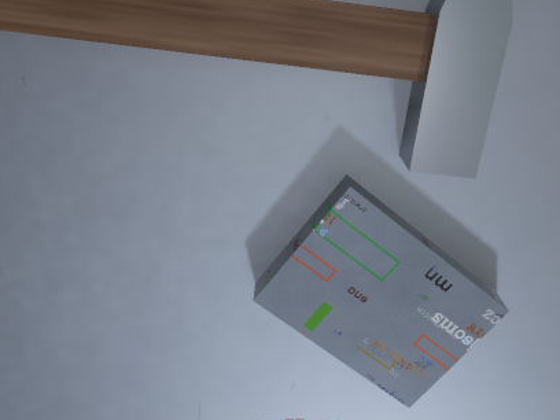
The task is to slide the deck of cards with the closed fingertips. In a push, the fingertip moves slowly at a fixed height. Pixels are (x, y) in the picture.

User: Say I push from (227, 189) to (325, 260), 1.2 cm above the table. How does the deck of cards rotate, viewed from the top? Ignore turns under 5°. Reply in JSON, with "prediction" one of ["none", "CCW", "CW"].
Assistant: {"prediction": "none"}
